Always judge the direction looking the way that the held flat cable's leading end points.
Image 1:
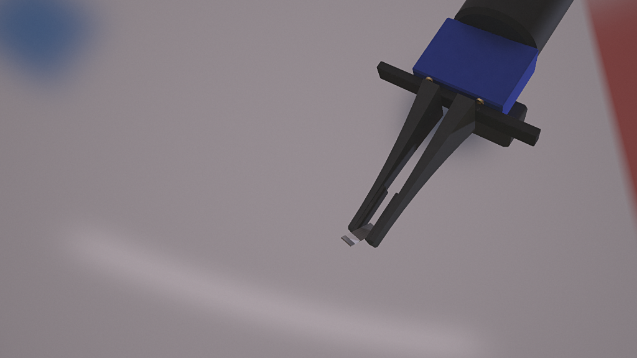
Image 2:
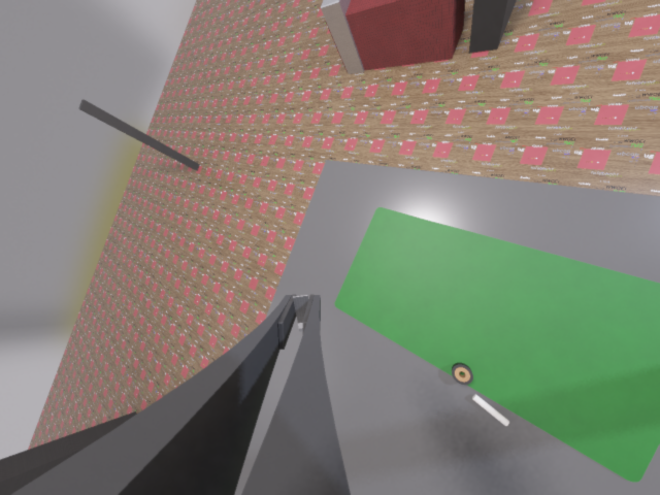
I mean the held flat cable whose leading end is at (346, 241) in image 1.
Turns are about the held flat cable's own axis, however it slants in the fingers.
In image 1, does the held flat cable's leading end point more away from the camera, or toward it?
toward
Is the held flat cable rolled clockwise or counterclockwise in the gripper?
counterclockwise
